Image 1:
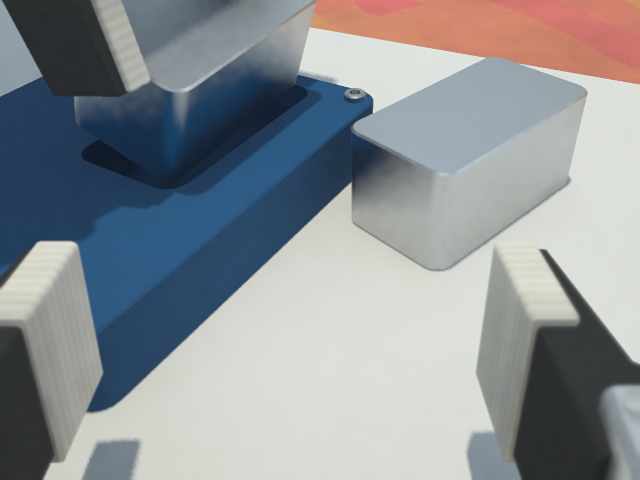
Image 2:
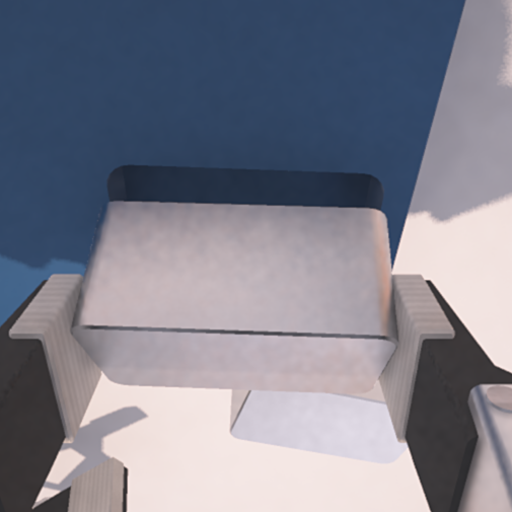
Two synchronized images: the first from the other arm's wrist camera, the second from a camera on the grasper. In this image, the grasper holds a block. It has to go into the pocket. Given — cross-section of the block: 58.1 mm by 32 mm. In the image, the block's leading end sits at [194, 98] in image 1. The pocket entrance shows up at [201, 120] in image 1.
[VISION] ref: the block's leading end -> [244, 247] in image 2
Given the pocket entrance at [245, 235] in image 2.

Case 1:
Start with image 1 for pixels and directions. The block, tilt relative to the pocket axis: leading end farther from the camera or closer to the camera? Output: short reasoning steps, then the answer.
If it were straight, the block would be seen about 64° from end-on
It's seen about 50° from end-on
Its back end leans 64 - 50 = 14° closer to the camera, so its leading end points farther from the camera
Final answer: farther
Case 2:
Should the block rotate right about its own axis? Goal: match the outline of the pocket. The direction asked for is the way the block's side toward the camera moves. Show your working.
Across its leading end, its midline runs from [149, 70] to [241, 127]
Matched to the pocket, that would run from [150, 69] to [239, 128]
So it's rolled about 2° right
Final answer: no
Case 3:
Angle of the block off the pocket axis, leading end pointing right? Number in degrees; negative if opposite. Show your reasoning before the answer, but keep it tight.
Leading end at [194, 98]
20 mm back along its center line: [201, 35]
If it were straight, that would be at [181, 25]
The difference has a component of 17.5 px right
At about 4.11 px/mm, that's 17.5 / 4.11 = 4.3 mm
Its back end leans asin(4.3 / 20) = 12° that way, so its leading end points left
Final answer: -12
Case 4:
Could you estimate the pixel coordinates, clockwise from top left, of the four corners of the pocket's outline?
[71, 155], [222, 65], [315, 90], [172, 194]
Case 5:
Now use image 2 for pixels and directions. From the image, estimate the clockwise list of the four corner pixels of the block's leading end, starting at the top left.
[98, 200], [387, 208], [361, 284], [133, 277]
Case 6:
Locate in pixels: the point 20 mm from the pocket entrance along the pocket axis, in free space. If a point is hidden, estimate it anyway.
[242, 292]
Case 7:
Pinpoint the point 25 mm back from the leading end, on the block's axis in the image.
[237, 352]
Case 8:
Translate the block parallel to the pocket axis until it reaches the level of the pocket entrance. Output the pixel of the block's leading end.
[245, 230]
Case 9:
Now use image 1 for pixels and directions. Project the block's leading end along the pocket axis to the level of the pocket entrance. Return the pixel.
[198, 119]
